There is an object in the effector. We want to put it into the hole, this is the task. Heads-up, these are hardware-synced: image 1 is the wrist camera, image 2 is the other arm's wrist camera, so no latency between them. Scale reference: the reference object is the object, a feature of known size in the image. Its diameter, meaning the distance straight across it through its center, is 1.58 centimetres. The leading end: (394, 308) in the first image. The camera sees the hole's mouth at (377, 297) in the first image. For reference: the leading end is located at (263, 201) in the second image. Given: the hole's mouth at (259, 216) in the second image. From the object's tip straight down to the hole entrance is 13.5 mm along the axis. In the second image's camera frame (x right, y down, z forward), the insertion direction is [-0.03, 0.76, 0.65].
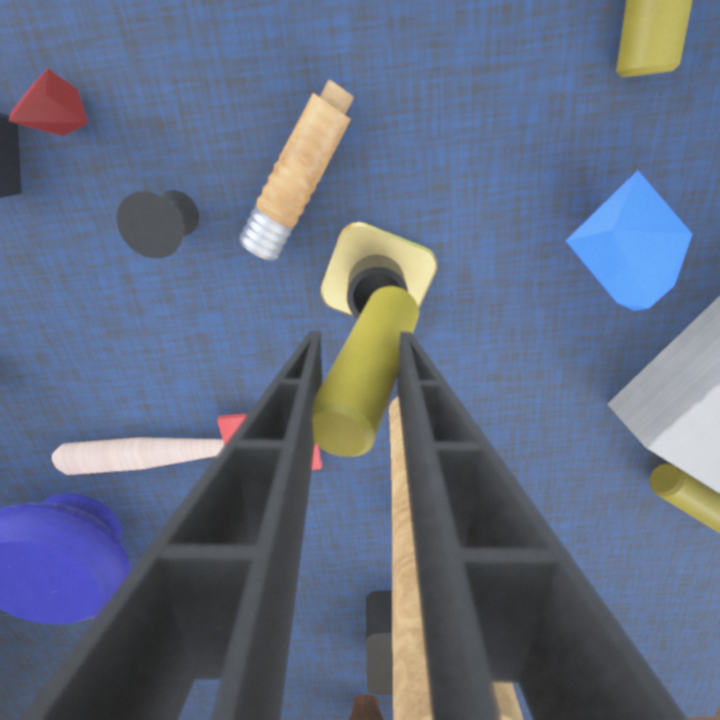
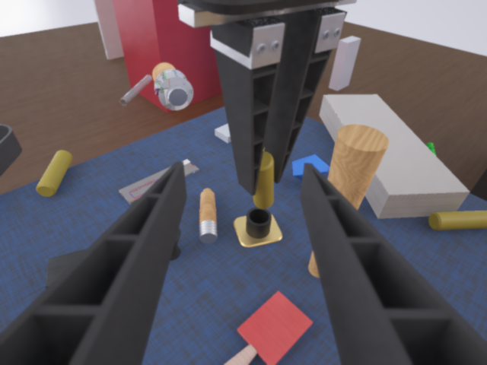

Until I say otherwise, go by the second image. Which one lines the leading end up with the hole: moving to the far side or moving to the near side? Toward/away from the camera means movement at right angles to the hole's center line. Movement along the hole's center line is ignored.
Near side
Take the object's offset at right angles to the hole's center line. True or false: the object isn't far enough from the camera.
False
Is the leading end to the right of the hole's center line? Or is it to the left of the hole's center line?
Right
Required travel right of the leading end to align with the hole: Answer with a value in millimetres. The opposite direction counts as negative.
-2.4
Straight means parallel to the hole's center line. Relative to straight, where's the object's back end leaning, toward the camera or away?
It's leaning toward the camera.
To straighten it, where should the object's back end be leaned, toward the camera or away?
It should be leaned away from the camera.
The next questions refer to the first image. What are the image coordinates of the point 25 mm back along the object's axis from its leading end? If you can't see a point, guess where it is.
(373, 353)
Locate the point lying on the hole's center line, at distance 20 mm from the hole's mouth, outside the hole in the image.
(379, 319)
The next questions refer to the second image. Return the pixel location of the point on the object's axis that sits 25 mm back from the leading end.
(262, 184)
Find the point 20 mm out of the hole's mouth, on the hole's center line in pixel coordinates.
(260, 198)
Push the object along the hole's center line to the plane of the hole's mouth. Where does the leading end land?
(262, 212)
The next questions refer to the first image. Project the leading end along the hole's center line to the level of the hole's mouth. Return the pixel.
(391, 293)
